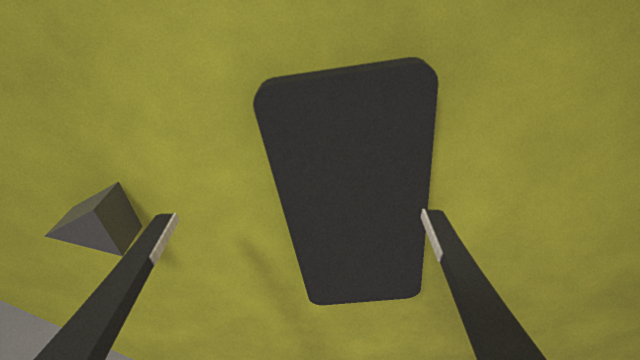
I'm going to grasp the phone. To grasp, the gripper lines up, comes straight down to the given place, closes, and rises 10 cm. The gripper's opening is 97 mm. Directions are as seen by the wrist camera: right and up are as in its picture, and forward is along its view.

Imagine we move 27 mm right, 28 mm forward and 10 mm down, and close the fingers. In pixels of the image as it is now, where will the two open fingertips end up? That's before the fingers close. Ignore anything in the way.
(259, 229) and (458, 226)

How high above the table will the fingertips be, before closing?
13 mm

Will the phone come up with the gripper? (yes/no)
no
